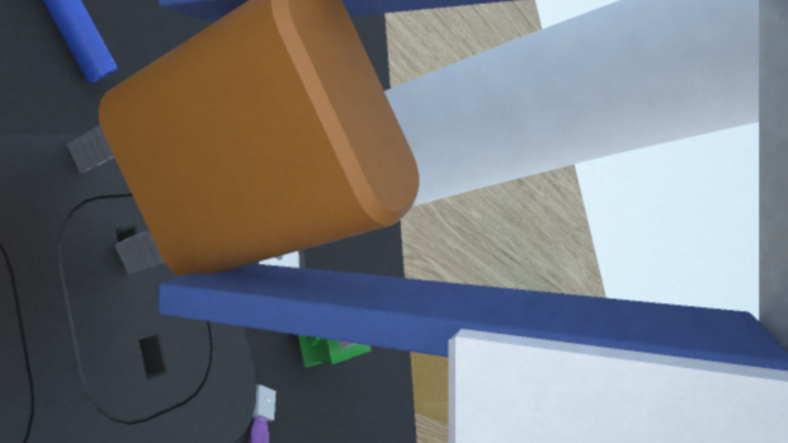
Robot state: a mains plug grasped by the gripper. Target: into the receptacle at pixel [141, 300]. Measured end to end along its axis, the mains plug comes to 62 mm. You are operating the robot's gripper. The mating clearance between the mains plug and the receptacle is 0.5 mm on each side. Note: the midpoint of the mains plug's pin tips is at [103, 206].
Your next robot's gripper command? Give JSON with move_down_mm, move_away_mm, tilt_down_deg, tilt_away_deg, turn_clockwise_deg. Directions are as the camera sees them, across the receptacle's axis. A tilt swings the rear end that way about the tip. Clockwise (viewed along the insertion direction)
{"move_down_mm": 20.0, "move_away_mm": 2.6, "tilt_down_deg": 1, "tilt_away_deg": 4, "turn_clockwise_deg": 16}

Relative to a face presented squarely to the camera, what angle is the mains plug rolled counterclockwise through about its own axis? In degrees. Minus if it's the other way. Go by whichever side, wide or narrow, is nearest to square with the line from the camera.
1.7

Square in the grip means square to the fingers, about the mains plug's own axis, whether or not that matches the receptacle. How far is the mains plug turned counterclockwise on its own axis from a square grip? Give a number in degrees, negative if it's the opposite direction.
17.7
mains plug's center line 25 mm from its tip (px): [184, 170]
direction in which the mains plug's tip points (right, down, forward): [-0.70, 0.31, 0.65]
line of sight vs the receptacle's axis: 41.4°
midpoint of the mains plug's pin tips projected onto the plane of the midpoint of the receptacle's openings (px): [101, 207]
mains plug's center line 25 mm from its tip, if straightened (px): [191, 170]
